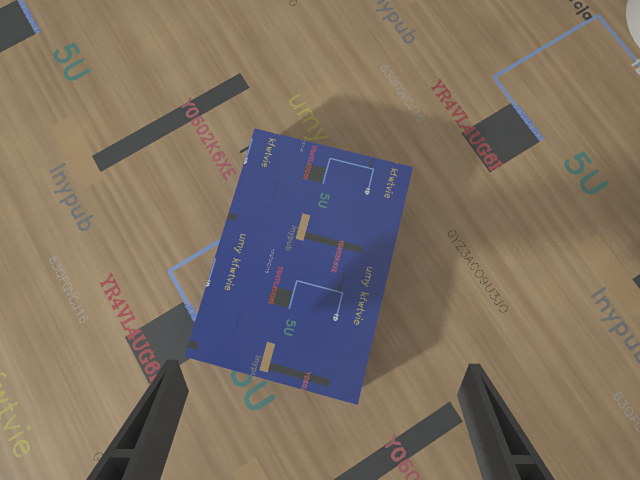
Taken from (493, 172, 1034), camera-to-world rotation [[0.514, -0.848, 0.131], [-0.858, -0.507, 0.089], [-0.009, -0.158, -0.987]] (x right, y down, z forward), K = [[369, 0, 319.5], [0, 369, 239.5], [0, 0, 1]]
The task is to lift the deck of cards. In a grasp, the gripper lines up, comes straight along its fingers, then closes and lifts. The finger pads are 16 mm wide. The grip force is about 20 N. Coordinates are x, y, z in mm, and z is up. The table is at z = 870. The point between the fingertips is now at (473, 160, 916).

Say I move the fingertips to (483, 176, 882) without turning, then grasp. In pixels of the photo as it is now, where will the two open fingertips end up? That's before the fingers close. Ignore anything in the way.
(196, 314) and (406, 316)

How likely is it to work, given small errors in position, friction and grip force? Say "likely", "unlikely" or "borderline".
borderline

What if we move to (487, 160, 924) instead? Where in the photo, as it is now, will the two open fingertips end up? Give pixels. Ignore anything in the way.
(200, 336) and (496, 340)

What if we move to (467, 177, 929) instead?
(100, 370) and (413, 374)

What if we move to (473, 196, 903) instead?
(111, 312) and (355, 315)

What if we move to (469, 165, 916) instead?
(161, 379) and (440, 383)

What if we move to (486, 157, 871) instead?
(245, 329) and (442, 331)

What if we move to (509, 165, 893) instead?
(247, 271) and (471, 273)
